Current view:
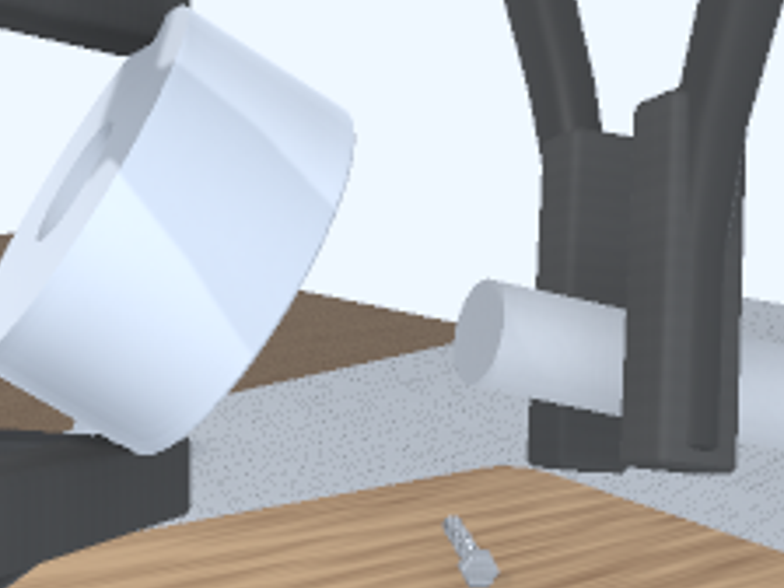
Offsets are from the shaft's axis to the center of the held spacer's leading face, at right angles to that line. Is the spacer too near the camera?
Yes
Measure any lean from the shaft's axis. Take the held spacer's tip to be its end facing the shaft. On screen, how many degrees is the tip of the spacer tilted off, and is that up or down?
18°, down
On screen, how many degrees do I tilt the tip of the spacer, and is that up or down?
18°, up
